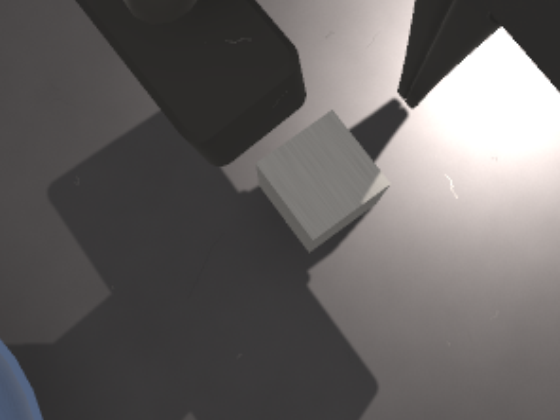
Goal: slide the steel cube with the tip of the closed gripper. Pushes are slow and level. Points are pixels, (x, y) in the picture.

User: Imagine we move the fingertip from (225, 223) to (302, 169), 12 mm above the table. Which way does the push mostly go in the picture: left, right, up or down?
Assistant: right

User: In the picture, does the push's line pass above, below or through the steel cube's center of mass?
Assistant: Above it

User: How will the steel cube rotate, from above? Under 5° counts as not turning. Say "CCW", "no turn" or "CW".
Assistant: CW
